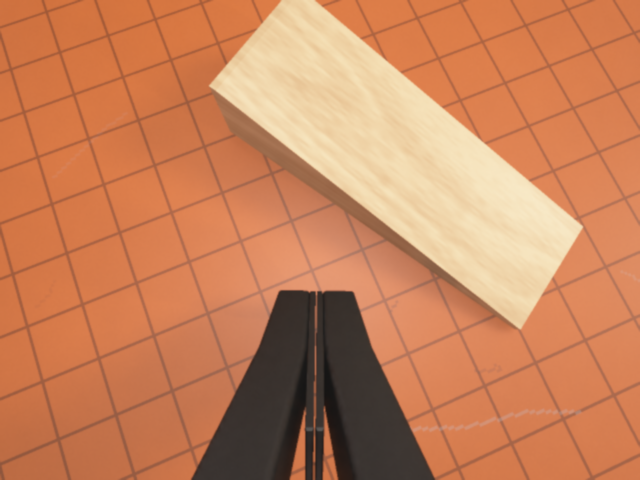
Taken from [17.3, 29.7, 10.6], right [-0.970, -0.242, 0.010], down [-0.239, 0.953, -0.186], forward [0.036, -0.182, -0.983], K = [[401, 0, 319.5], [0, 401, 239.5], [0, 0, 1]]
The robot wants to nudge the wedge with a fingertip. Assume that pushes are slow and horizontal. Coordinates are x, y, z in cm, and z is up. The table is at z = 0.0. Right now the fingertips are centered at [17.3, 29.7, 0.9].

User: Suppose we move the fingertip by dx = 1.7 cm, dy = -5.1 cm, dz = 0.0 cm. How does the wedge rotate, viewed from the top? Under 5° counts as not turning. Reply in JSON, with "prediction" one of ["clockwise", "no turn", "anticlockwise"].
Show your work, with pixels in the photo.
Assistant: The push goes from [316, 316] to [300, 107].
In the photo, it goes mostly up.
The center of mass is at [367, 143].
The push's line passes left of the center of mass.
Pushing up, left of the center of mass, turns it clockwise.
Answer: {"prediction": "clockwise"}

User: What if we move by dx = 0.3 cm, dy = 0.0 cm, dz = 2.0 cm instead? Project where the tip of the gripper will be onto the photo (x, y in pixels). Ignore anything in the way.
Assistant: [299, 312]

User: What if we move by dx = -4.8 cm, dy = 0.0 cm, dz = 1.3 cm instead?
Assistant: [545, 374]

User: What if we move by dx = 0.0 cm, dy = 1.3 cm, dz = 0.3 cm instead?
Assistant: [301, 375]
